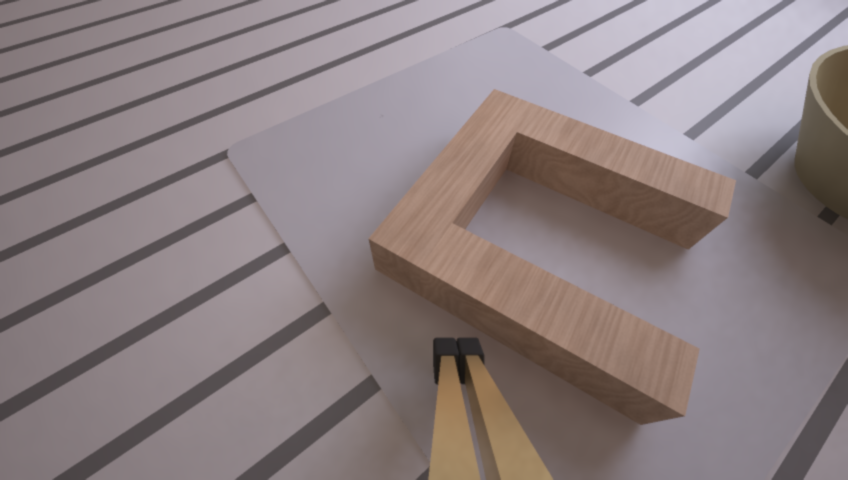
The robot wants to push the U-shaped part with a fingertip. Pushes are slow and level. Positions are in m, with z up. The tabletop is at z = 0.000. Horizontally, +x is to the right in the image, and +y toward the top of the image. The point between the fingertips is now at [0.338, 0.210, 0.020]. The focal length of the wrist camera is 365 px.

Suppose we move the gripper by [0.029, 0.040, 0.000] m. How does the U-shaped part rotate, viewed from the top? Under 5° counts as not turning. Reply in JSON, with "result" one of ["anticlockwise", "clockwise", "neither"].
{"result": "neither"}

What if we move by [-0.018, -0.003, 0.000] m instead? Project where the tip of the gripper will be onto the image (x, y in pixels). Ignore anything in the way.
[414, 359]

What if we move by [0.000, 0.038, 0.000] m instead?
[452, 274]

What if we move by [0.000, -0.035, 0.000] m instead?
[459, 444]

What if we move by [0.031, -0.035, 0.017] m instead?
[554, 440]
